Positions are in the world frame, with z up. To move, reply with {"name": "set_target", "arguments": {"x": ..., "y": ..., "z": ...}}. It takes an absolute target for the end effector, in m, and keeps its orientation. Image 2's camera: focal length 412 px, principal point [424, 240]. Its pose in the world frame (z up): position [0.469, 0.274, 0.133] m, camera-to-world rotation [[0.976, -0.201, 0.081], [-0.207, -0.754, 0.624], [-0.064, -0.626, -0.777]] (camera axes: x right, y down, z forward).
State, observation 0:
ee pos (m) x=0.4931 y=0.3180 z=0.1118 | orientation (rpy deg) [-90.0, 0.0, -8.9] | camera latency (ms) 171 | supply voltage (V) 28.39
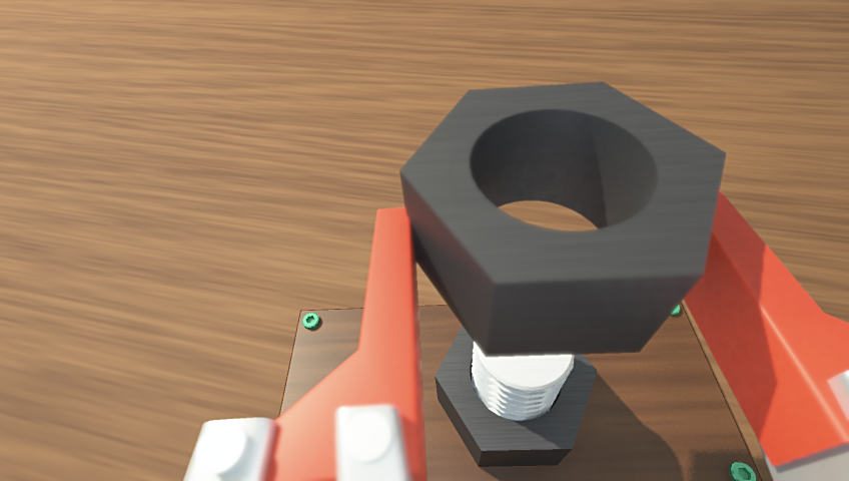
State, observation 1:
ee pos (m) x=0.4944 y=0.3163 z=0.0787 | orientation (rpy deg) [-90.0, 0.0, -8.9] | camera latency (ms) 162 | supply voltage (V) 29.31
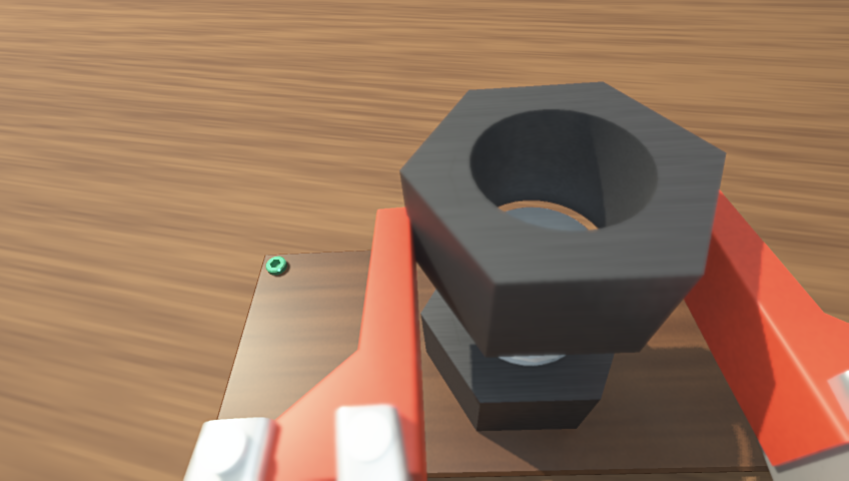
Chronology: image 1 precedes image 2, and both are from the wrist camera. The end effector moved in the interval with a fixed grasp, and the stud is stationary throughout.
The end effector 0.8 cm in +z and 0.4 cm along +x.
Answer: {"name": "set_target", "arguments": {"x": 0.4984, "y": 0.3163, "z": 0.0867}}
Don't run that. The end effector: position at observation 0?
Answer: x=0.4931 y=0.3180 z=0.1118
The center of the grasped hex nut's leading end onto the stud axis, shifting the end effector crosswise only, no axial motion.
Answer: {"name": "set_target", "arguments": {"x": 0.4944, "y": 0.3163, "z": 0.0787}}
